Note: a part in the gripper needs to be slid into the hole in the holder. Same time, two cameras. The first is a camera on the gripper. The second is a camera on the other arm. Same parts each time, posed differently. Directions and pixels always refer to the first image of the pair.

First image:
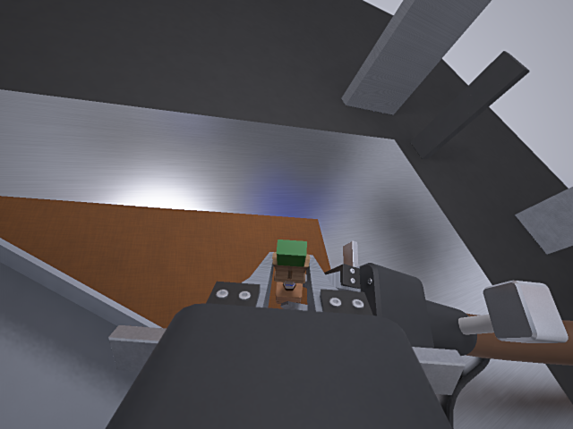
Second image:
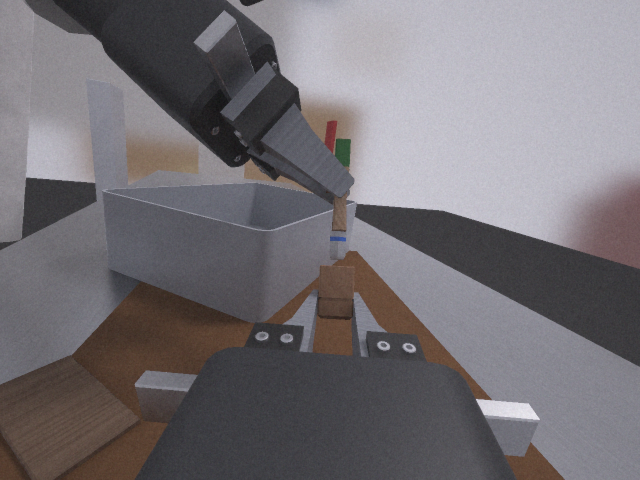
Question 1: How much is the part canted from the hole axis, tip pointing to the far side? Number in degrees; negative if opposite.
0
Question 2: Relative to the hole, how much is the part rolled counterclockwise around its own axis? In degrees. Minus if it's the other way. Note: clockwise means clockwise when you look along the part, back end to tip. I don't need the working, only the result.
0
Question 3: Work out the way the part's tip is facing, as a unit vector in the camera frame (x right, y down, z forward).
[-0.02, 0.52, 0.86]
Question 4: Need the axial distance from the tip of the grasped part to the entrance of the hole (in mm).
3.2

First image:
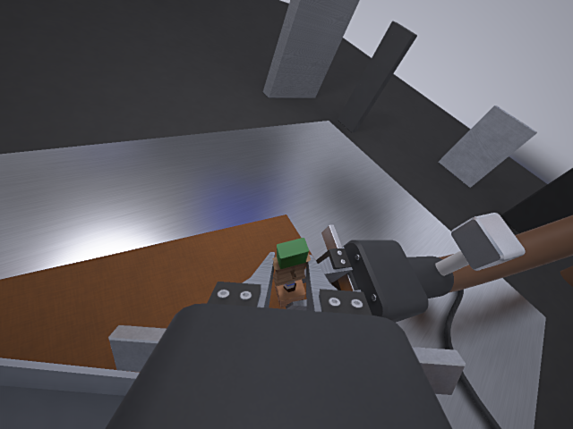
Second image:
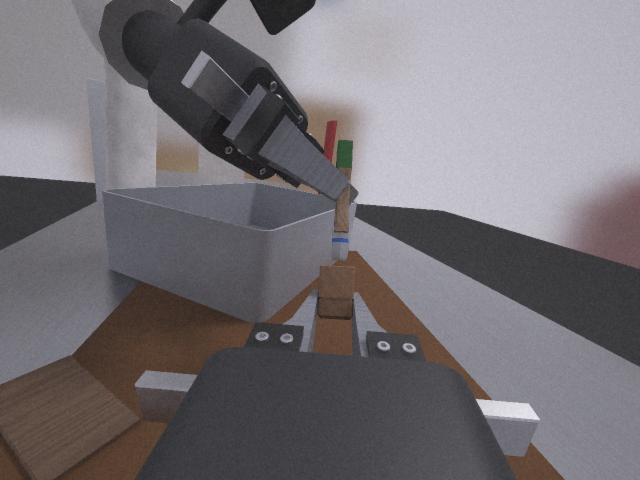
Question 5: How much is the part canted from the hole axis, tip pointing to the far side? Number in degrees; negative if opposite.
0
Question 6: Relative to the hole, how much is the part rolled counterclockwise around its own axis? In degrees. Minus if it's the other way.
1
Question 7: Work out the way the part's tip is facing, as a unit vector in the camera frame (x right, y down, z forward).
[-0.04, 0.51, 0.86]
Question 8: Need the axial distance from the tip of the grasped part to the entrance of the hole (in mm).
2.7

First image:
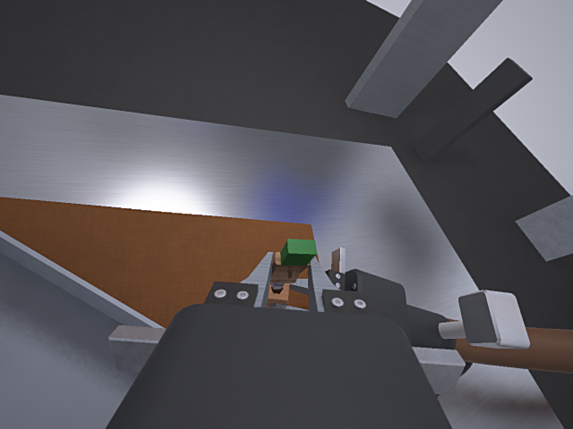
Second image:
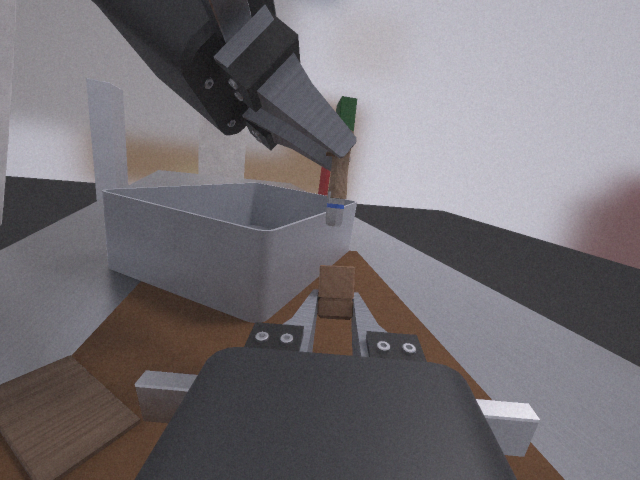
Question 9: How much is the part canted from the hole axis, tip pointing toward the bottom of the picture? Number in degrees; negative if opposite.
2
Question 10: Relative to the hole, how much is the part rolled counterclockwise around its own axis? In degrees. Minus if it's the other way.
9
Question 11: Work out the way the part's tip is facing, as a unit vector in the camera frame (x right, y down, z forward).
[-0.25, 0.52, 0.81]
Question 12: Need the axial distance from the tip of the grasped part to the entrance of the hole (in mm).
20.1
